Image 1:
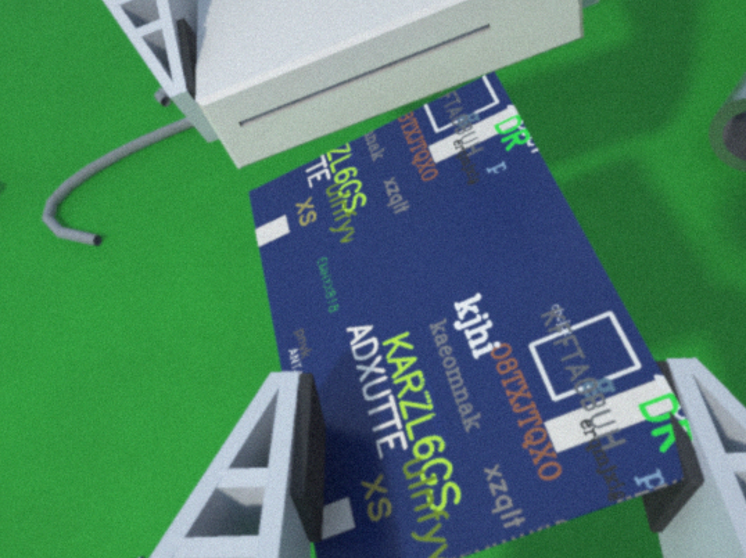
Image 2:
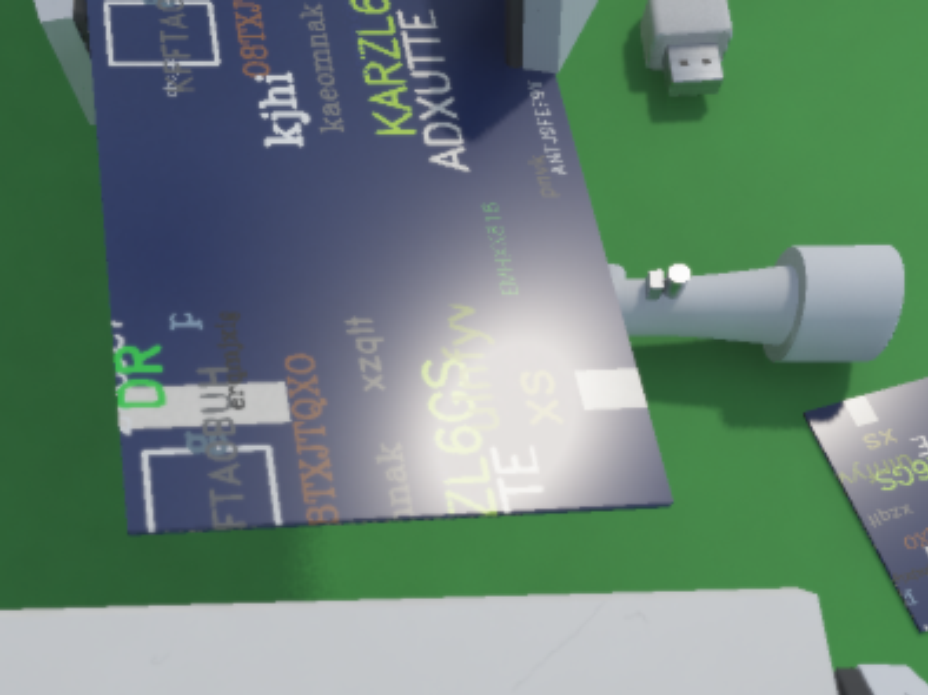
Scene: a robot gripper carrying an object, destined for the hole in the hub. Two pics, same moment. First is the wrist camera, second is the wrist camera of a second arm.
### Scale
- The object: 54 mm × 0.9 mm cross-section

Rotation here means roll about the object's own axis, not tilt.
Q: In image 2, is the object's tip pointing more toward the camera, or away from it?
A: Toward
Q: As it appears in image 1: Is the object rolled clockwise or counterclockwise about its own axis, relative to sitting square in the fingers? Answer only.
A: Counterclockwise
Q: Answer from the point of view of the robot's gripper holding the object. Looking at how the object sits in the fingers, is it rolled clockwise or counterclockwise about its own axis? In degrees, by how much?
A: 18° counterclockwise
